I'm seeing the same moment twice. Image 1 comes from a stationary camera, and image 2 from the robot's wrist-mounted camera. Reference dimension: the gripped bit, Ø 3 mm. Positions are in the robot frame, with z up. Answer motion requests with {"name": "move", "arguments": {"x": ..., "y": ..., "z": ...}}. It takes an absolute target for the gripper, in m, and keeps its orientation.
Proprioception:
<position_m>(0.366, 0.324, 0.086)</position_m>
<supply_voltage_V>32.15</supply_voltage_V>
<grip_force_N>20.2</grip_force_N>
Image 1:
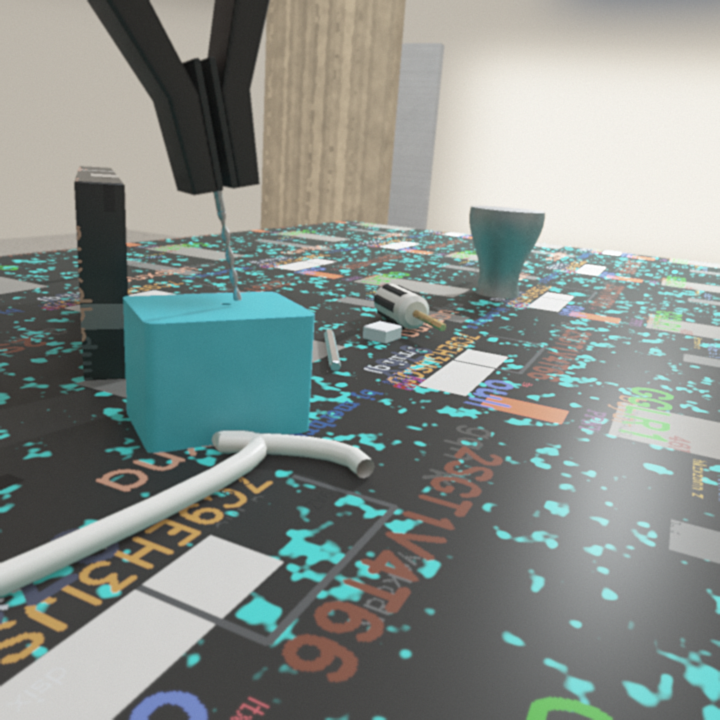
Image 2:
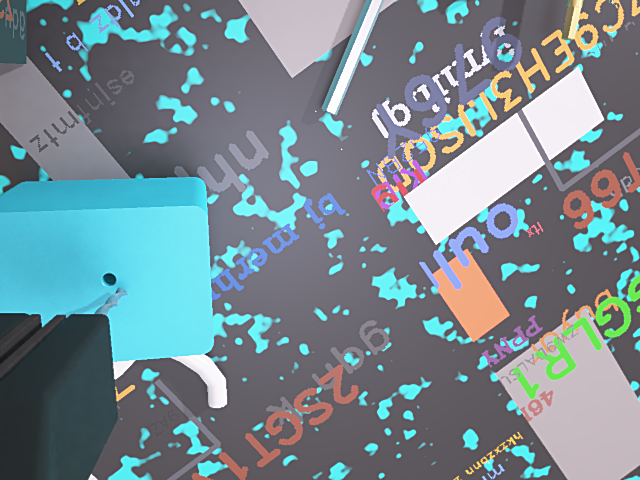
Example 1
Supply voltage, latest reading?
32.15 V
